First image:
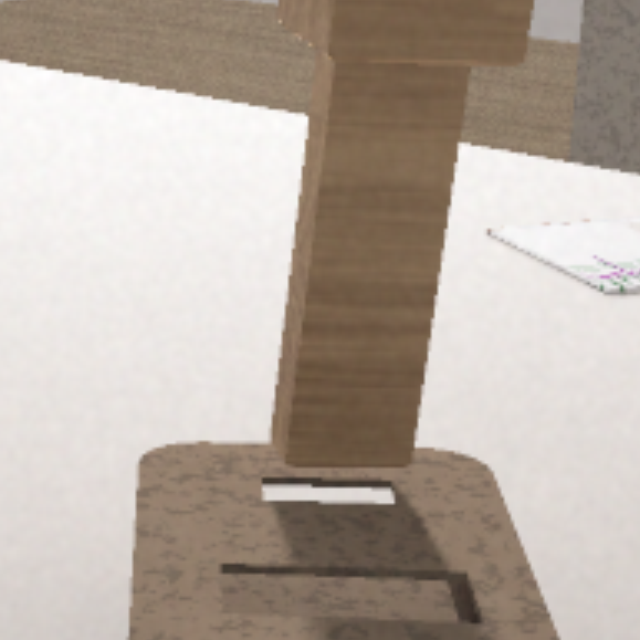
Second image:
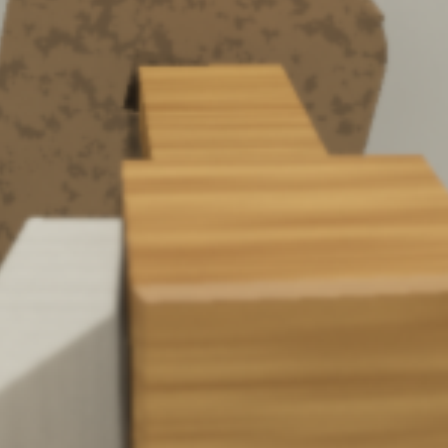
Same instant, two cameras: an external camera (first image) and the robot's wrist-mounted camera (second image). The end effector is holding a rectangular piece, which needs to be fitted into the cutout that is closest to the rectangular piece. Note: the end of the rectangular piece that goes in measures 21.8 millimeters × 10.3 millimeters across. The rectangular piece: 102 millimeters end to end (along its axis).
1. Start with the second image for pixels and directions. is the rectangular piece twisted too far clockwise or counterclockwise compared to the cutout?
counterclockwise
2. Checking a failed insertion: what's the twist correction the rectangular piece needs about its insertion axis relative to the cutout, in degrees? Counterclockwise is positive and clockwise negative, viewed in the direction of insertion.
-12°
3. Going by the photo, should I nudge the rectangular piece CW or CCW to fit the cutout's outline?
Nudge it 12° CW.
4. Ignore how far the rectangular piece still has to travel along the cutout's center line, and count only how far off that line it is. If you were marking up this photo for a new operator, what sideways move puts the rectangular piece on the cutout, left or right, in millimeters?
Left, 2.0 mm
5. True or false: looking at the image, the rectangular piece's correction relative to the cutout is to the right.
False
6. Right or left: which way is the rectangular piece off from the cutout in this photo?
It's off to the right.
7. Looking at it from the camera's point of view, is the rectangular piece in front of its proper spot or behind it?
front
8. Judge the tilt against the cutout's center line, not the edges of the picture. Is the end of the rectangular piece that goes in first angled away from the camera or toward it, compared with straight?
toward
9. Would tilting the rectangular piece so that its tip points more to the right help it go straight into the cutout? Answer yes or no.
yes
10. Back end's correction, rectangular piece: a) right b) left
b
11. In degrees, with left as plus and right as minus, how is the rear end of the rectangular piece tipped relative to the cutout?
-4°
